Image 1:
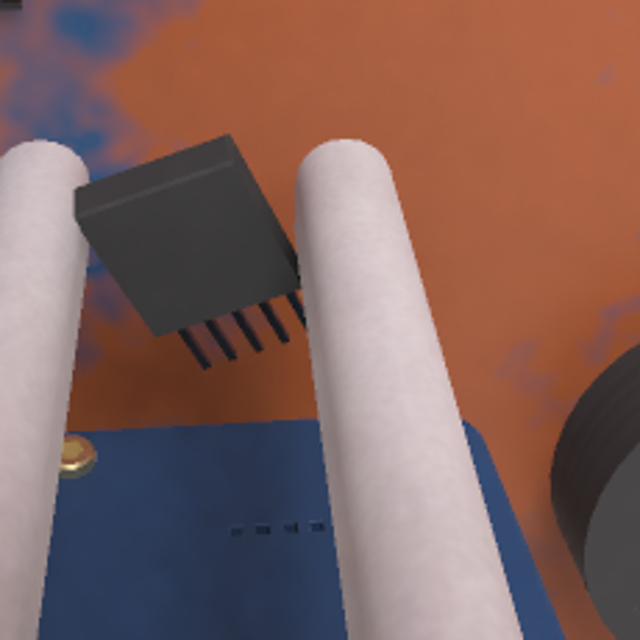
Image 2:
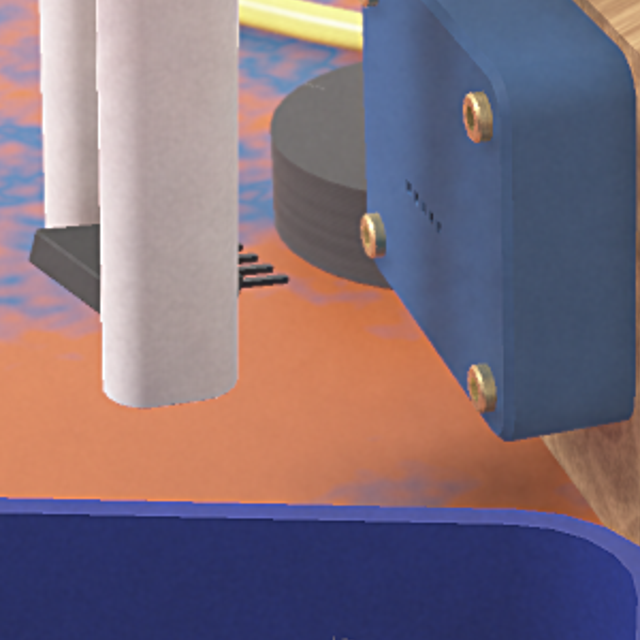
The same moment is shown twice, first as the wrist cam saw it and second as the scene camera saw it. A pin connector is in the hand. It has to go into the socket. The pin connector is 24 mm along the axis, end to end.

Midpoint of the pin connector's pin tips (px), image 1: (259, 348)
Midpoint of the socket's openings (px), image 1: (290, 527)
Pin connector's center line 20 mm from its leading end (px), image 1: (171, 207)
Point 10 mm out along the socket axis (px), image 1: (292, 439)
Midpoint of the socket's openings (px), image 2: (423, 207)
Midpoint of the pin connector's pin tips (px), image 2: (255, 257)
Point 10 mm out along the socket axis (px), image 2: (332, 221)
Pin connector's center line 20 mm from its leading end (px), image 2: (103, 271)
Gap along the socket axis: 19 mm
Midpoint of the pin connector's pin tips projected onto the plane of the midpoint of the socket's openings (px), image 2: (432, 229)
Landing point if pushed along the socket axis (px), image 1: (256, 520)
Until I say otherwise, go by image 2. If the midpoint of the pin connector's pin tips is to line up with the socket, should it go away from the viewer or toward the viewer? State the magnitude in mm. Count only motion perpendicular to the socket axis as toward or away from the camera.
Away, 2 mm
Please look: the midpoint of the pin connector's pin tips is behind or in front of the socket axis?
In front
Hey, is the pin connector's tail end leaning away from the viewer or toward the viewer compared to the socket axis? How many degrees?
Toward, 28.6°
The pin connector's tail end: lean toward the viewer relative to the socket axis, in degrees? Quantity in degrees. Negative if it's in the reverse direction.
28.6
